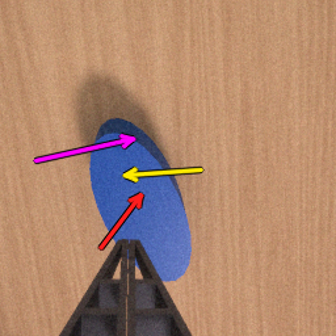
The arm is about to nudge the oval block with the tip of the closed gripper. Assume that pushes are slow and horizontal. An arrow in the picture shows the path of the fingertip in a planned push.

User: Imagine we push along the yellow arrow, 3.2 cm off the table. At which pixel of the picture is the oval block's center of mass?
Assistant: (141, 199)

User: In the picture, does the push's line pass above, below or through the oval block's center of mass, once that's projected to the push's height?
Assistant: Above it

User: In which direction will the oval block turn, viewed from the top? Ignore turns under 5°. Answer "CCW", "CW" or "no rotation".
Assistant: CCW
